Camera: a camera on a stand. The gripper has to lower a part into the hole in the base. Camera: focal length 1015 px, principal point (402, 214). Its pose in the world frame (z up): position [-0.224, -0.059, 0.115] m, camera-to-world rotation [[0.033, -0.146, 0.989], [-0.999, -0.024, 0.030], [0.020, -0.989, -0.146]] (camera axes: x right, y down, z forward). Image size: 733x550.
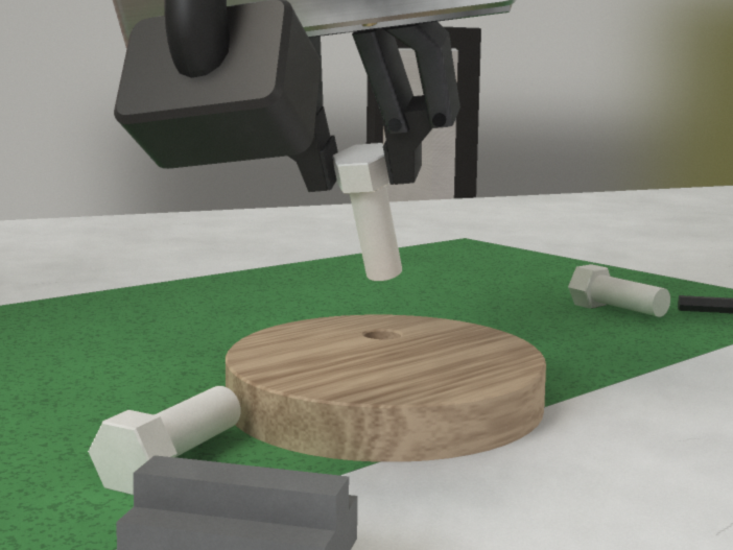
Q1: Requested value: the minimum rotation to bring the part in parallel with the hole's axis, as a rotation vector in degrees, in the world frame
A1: [11, 16, 0]
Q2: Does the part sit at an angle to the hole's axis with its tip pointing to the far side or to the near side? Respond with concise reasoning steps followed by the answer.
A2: If it were straight, the part would be seen about 78° from end-on
It's seen about 63° from end-on
Its back end leans 78 - 63 = 15° to the near side, so its tip points to the far side
Answer: Far side
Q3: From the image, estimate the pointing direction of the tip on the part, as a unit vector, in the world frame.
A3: [0.27, -0.18, -0.95]
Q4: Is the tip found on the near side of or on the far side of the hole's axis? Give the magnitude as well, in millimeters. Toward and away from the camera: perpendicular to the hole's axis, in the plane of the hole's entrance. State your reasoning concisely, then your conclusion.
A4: Tip at (384, 272), hole at (382, 334)
Gap along the axis ≈ 22.2 mm
Pushed straight in, it lands at (383, 330)
Its miss has a component of 3.5 px to the far side
Scale that way ≈ 0.71 px/mm
Offset = 3.5 / 0.71 = 4.9 mm
Answer: Far side, 4.9 mm
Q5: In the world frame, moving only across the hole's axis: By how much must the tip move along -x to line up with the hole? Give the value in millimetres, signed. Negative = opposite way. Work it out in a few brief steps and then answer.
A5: Move right ≈ -0.3 mm, along [0.05, -1.00, 0.00]
Move to the far side ≈ -5.0 mm, along [1.00, 0.05, 0.00]
x: -0.3 × 0.05 + -5.0 × 1.0 = -5.0 mm
Answer: +5.0
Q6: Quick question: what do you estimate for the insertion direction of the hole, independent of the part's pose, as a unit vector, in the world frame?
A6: [0.00, 0.00, -1.00]
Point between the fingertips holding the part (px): (365, 178)
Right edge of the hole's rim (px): (401, 334)
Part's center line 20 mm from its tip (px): (374, 223)
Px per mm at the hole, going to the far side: 0.7
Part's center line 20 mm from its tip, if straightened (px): (385, 218)
